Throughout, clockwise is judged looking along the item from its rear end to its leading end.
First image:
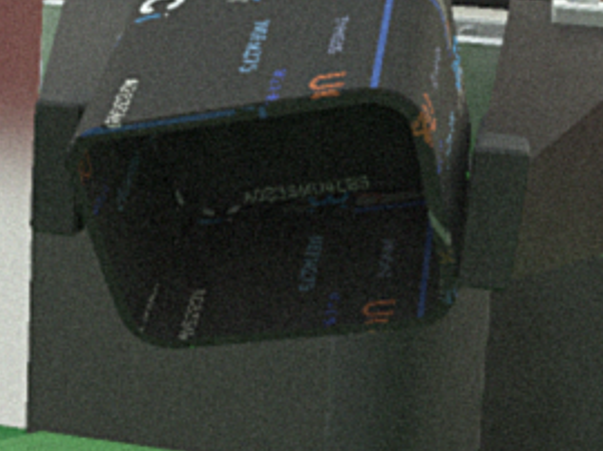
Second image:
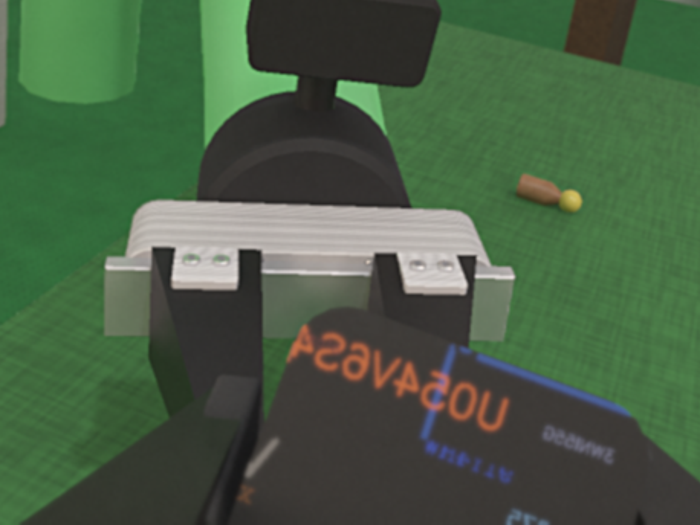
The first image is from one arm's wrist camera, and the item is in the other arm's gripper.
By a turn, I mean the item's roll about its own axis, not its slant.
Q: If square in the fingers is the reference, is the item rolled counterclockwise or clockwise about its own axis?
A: clockwise

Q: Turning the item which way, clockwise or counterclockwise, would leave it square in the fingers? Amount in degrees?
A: counterclockwise, 14 deg
